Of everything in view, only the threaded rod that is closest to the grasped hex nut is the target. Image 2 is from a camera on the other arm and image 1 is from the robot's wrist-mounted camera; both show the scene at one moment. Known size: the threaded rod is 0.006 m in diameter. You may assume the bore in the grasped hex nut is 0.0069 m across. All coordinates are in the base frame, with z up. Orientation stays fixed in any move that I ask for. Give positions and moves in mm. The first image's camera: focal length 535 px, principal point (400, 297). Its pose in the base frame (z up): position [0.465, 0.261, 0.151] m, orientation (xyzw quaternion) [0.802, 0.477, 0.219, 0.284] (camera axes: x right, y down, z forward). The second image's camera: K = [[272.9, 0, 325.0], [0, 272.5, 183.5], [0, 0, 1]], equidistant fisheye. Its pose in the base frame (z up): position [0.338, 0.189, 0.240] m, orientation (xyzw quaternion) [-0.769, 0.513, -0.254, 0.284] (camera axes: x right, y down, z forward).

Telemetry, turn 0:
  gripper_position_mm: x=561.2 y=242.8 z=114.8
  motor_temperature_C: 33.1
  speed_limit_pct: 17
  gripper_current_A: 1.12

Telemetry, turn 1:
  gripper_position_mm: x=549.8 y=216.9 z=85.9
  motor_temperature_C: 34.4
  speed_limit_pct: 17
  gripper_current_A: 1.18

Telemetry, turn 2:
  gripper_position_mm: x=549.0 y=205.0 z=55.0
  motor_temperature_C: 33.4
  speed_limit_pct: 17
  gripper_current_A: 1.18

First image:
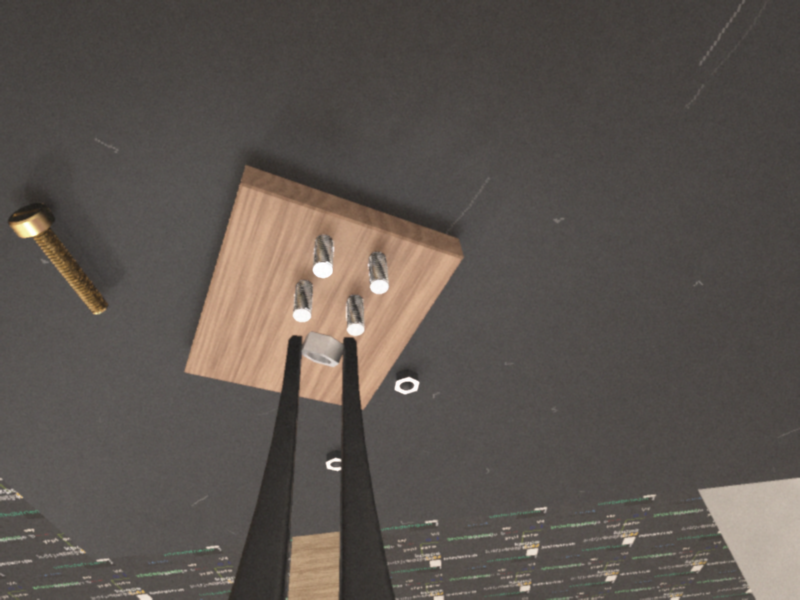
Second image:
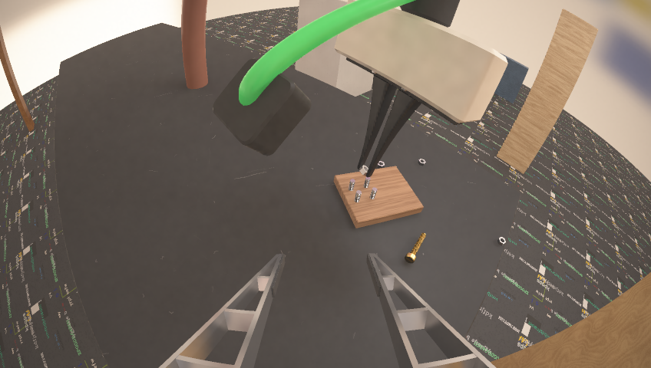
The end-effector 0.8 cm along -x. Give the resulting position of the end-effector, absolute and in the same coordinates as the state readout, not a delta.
x=541.0 y=205.0 z=55.0

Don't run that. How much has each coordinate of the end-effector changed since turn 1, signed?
x=-0.8 y=-11.9 z=-30.9

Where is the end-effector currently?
x=549.0 y=205.0 z=55.0
